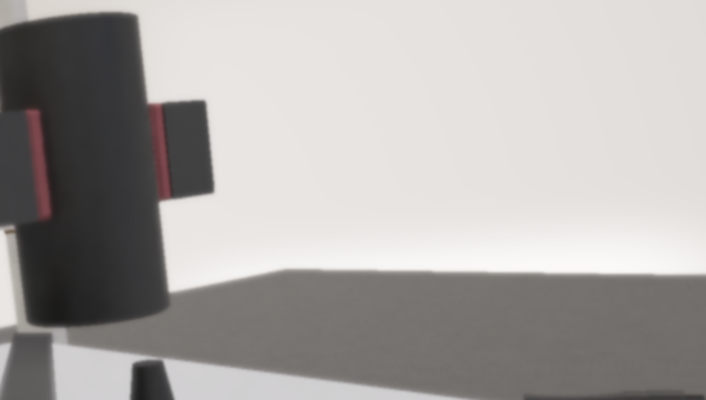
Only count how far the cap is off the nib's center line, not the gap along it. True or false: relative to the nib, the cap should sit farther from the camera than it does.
True
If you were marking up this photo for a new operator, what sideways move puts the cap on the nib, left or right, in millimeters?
Right, 5.1 mm
